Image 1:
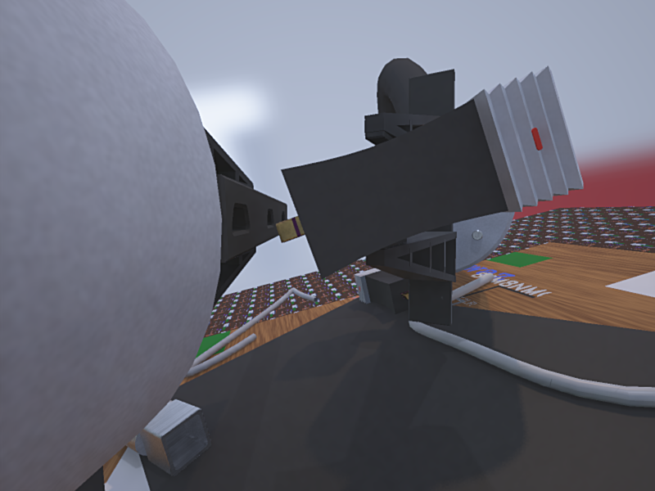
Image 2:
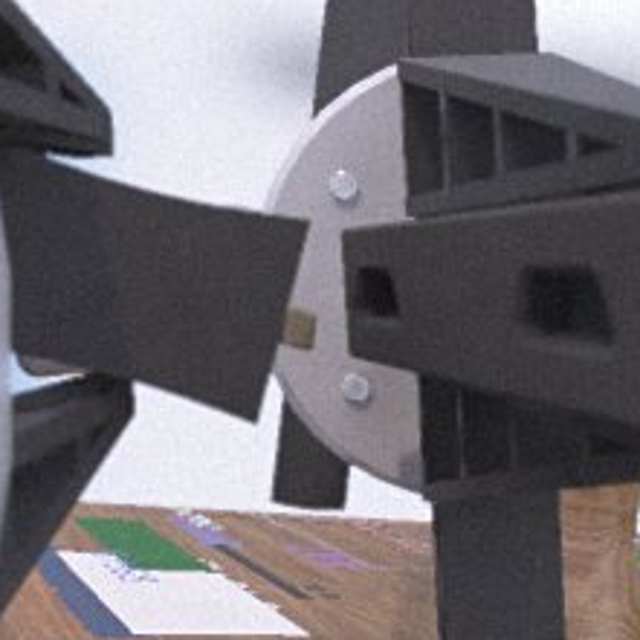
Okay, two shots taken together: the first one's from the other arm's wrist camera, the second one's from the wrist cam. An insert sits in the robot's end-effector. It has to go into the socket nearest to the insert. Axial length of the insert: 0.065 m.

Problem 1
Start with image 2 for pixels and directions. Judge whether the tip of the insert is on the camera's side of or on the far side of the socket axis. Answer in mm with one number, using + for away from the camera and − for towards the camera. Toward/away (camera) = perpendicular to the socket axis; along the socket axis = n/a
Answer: 1

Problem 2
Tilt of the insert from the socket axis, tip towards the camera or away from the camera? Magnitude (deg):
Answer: away, 1°

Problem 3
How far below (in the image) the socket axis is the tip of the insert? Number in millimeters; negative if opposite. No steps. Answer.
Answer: 4

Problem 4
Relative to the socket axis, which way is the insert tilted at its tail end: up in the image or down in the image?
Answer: up

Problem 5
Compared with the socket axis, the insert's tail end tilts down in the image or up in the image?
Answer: up

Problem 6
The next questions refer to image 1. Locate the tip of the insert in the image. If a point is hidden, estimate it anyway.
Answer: [281, 232]

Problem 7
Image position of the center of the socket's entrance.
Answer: [241, 219]

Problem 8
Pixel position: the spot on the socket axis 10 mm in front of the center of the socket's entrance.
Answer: [279, 218]

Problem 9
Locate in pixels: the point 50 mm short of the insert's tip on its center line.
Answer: [458, 167]

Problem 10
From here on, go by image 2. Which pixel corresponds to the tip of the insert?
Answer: [300, 329]

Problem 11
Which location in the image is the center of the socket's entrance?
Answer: [374, 296]

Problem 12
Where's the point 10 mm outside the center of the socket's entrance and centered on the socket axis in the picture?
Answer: [302, 302]

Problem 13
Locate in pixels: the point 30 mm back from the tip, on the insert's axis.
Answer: [74, 269]

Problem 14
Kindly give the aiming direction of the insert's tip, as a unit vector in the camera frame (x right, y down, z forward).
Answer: [0.91, 0.24, 0.33]

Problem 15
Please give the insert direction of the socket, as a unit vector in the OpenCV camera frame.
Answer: [0.95, -0.09, 0.31]

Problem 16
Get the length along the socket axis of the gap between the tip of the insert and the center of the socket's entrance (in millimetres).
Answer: 10 mm

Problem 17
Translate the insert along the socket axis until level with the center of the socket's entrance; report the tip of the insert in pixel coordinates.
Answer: [375, 323]

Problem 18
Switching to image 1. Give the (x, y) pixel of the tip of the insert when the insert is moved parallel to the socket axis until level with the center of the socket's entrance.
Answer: [242, 233]
